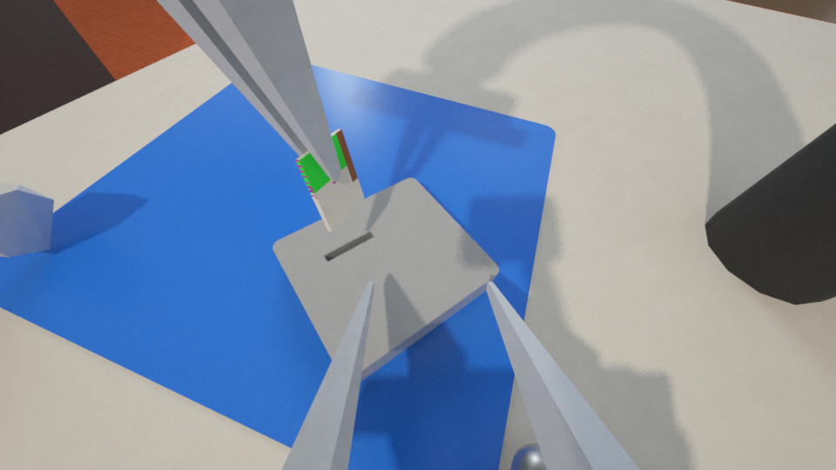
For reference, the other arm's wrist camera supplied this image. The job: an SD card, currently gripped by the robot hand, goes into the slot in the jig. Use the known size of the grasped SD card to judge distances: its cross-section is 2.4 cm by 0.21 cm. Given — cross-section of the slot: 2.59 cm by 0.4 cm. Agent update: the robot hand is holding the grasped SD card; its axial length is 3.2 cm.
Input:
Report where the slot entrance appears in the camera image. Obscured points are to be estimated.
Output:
[349, 245]
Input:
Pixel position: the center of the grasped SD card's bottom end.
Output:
[347, 213]
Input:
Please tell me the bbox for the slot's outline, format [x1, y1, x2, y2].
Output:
[323, 230, 374, 261]
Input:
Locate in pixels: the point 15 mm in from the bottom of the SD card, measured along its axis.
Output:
[335, 183]
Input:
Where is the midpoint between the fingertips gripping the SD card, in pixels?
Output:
[330, 175]
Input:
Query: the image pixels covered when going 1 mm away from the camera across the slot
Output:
1.7
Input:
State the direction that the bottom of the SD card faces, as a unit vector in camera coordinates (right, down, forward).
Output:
[0.16, 0.75, 0.65]
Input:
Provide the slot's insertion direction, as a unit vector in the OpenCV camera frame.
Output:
[-0.05, 0.57, 0.82]
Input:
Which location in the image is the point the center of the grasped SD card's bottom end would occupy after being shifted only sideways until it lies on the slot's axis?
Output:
[341, 212]
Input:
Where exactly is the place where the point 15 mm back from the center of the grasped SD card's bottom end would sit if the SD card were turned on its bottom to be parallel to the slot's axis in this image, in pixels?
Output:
[341, 189]
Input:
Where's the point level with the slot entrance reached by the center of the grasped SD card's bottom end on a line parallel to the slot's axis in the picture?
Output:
[354, 246]
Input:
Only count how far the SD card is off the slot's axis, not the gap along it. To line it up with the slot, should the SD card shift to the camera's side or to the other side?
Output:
the other side
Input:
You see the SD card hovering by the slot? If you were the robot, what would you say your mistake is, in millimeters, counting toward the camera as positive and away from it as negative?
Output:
+1.3 mm
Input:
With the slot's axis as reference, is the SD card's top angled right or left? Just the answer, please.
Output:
Left
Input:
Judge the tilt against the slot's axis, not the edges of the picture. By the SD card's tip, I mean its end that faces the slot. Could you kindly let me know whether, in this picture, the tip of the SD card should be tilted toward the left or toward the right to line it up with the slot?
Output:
The tip should be tilted toward the left.
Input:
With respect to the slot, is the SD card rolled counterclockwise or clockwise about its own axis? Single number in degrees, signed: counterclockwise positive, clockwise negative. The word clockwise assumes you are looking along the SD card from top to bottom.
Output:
30
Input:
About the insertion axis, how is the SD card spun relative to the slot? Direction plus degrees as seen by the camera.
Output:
CCW 30°
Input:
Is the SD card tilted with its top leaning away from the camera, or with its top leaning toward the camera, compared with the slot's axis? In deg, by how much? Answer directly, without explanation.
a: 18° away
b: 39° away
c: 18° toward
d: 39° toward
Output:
a
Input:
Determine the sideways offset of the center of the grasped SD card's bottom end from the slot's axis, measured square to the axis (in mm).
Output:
2.5 mm
